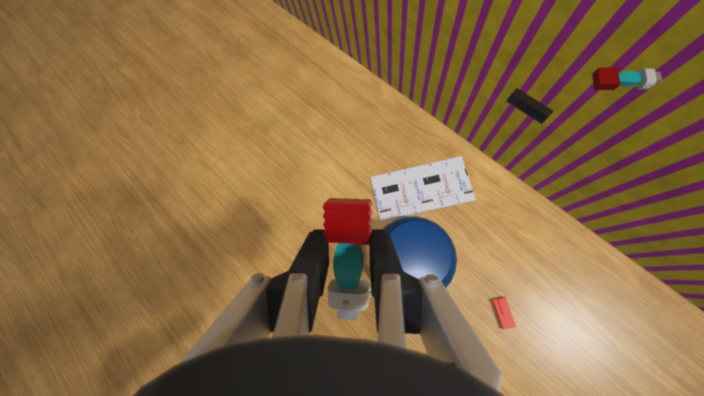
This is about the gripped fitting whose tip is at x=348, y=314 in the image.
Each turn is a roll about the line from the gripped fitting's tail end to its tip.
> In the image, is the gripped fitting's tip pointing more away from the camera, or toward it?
away
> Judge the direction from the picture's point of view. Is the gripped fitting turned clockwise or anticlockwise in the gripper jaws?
clockwise
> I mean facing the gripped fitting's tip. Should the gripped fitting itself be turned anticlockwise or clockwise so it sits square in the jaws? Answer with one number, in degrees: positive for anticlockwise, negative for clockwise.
-8
